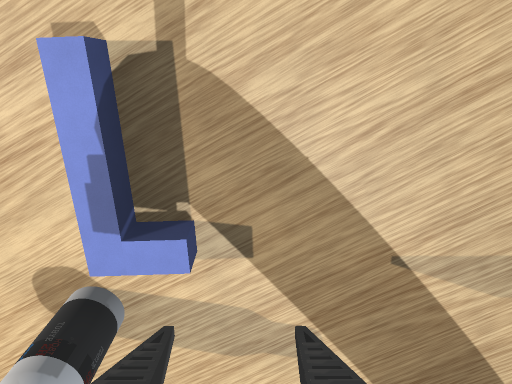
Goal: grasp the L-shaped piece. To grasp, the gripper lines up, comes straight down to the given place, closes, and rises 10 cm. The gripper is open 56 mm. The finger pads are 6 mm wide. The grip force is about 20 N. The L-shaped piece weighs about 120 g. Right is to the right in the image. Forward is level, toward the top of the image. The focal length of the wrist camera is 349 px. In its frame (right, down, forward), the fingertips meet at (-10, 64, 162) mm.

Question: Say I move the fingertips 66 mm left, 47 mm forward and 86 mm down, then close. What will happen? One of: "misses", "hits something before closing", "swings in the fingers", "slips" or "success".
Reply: hits something before closing

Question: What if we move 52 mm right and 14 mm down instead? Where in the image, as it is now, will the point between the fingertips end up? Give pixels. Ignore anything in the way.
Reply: (340, 311)

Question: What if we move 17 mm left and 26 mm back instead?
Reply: (201, 373)

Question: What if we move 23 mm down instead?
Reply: (237, 299)

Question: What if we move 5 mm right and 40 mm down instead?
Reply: (247, 281)

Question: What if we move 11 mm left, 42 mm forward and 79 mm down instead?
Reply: (223, 189)

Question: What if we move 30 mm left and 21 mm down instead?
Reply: (179, 302)

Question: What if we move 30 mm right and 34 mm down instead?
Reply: (292, 287)
